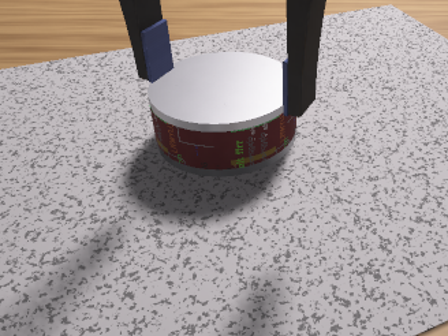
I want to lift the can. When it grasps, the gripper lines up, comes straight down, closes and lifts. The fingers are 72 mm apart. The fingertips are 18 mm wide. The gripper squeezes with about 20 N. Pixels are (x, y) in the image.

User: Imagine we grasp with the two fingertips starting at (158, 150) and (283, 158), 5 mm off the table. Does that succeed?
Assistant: No
